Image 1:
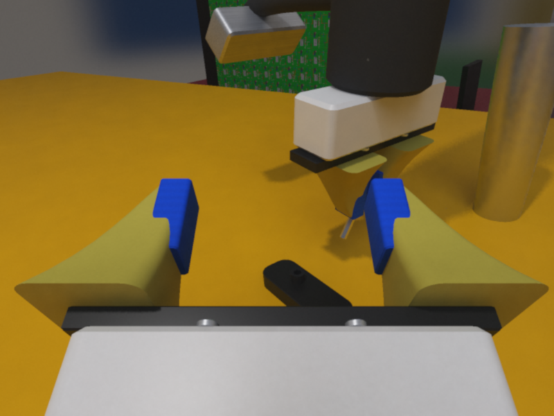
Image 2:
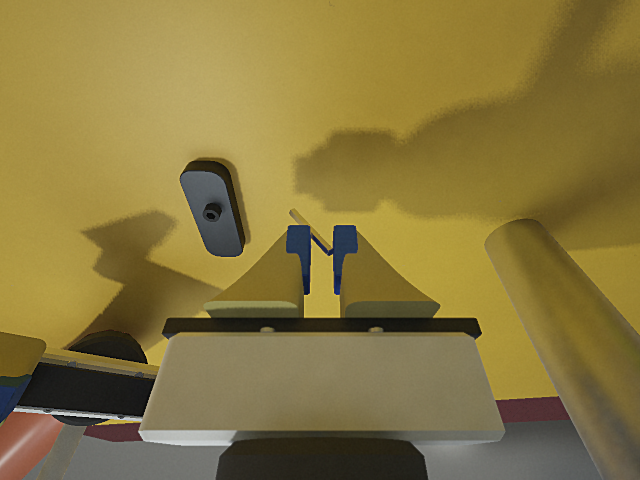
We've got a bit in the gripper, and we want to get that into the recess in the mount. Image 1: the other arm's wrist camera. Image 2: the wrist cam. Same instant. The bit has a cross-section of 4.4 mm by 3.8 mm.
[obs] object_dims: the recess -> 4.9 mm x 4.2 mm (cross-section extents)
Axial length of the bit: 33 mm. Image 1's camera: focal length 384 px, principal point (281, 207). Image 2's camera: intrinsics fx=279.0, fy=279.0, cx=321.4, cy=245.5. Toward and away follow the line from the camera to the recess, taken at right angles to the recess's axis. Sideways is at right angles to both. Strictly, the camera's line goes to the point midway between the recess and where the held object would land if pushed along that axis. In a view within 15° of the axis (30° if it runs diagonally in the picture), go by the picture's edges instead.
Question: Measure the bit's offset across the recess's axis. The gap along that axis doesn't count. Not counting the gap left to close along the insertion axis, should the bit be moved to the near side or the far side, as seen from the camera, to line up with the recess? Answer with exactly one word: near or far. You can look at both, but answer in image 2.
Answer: far

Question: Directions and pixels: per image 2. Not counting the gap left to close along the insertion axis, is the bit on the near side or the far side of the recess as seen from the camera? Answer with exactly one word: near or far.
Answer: near

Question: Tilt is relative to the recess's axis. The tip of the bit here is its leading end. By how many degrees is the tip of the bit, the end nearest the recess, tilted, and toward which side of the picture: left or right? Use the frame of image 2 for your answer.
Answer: 32° to the left

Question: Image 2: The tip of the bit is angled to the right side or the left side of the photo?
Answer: It is angled to the left side.

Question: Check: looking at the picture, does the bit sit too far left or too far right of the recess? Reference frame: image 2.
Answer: Too far right

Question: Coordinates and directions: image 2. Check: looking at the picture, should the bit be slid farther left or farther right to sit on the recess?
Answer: Farther left

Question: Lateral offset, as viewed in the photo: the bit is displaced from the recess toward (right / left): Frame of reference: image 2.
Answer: Right
